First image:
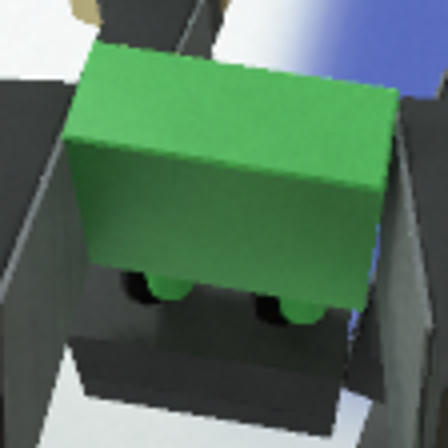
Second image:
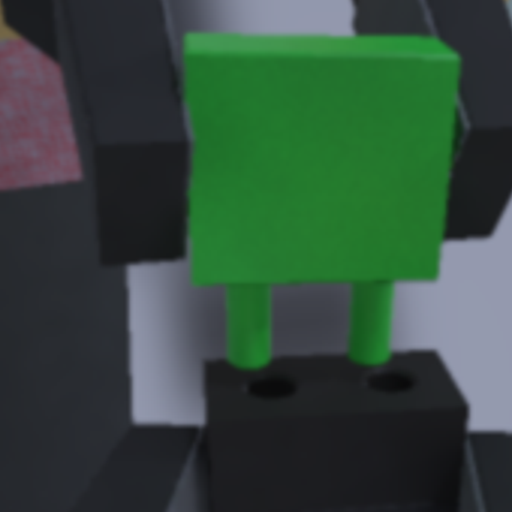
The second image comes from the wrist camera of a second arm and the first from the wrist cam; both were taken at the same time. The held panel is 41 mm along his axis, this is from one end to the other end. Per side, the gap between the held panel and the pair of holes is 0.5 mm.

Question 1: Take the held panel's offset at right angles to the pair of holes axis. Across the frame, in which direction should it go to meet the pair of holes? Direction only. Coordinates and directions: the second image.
right
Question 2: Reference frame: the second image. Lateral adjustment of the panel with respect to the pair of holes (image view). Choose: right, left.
Right
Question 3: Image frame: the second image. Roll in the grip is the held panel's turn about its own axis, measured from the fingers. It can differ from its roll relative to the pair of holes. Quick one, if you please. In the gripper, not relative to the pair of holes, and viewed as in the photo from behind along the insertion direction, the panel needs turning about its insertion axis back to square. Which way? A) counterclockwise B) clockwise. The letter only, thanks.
A
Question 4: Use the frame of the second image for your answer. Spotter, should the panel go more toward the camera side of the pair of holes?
Yes
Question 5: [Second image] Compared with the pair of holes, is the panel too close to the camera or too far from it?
Too far
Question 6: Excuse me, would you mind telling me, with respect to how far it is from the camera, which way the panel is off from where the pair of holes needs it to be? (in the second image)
Too far from the camera
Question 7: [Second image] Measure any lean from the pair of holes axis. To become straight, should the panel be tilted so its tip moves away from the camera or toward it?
It should be tilted so its tip moves toward the camera.
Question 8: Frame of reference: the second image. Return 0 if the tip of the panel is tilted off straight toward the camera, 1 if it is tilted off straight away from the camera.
1
